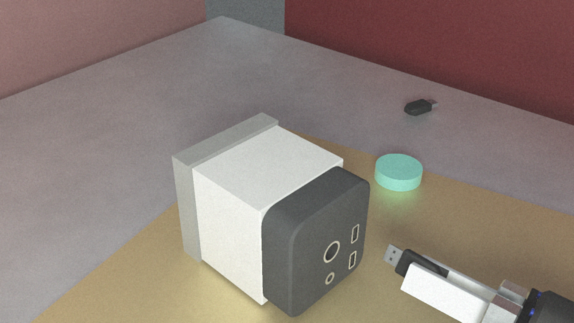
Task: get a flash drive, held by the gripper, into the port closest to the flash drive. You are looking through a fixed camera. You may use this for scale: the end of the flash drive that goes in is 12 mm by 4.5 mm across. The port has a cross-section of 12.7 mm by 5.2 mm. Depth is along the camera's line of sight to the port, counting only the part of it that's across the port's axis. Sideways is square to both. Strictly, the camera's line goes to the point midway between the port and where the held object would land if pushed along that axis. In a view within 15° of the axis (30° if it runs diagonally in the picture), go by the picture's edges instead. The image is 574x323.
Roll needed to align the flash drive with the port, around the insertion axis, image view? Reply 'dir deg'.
ccw 34

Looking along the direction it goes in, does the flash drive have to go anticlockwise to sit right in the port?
Yes

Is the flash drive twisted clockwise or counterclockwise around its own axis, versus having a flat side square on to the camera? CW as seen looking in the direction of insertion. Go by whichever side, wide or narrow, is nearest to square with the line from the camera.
Counterclockwise

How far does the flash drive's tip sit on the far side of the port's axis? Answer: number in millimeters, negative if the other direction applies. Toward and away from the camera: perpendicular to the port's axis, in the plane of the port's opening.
+5

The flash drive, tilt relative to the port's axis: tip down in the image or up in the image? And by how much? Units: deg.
0°

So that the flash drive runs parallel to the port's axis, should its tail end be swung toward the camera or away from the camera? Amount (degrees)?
0°

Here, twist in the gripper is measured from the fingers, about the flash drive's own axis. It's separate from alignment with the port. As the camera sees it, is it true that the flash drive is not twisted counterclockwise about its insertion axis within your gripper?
Yes

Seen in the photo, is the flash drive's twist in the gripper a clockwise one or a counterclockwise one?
It's a clockwise twist.

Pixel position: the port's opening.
(355,233)

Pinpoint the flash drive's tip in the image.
(387,251)

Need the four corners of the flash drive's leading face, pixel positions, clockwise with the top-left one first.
(389,243), (392,243), (384,259), (381,259)

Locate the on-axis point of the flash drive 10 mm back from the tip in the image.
(399,258)

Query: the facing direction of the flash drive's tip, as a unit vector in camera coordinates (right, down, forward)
[-0.72, -0.40, 0.56]

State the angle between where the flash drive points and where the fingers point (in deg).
9

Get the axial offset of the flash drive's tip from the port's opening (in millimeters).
25

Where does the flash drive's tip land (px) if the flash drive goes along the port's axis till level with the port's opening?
(358,234)

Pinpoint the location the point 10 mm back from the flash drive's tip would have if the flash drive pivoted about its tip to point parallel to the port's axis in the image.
(399,258)
